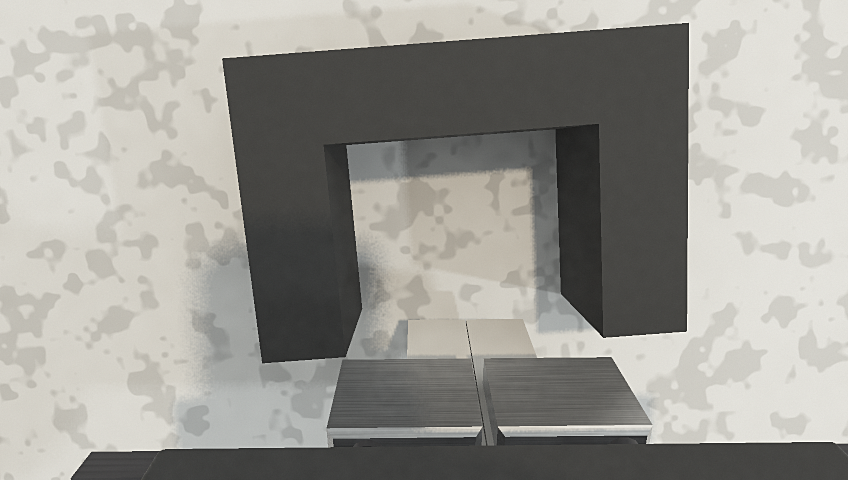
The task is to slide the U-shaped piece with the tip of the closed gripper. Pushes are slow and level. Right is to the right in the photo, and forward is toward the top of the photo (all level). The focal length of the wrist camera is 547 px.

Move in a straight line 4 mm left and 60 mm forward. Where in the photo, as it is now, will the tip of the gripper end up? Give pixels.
(447, 66)

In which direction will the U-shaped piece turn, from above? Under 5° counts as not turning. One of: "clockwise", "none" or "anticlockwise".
none
